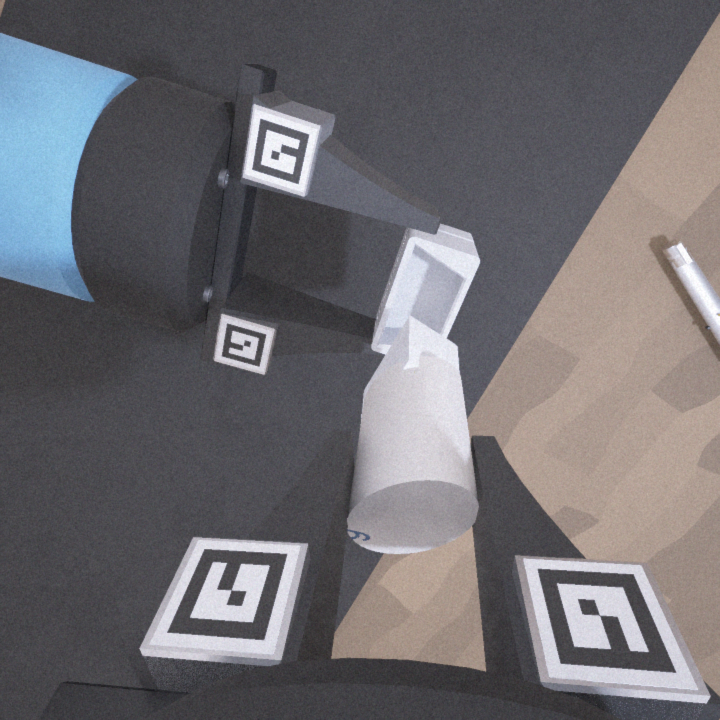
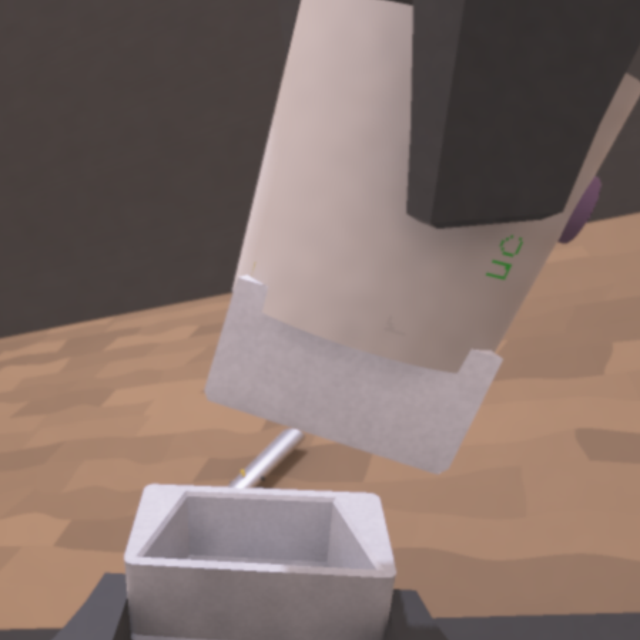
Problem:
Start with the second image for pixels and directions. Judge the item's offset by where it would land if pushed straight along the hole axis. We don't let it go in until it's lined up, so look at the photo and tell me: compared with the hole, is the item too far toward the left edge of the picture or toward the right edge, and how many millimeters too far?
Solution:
Toward the right edge, 7.7 mm
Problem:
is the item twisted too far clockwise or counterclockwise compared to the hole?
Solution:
clockwise
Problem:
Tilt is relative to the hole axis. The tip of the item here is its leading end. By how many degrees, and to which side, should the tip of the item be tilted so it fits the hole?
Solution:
15.5° to the right
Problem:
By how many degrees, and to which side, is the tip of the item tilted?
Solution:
15.5° to the left
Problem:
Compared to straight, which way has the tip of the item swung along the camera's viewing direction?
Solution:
Toward the camera
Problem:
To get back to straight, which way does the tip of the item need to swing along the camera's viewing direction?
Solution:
Away from the camera
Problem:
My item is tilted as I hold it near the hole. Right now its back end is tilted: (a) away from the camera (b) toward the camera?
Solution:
a
